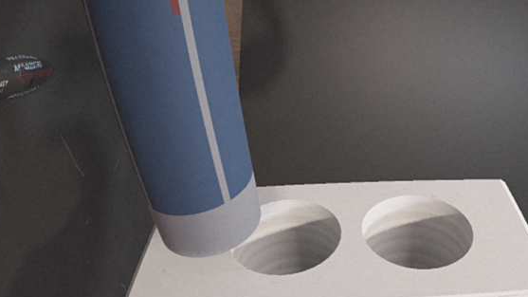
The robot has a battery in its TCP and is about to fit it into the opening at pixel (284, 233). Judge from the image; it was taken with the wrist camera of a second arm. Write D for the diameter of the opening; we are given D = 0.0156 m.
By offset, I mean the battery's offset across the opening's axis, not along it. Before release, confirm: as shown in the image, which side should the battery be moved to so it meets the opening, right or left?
Right
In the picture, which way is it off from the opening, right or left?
left
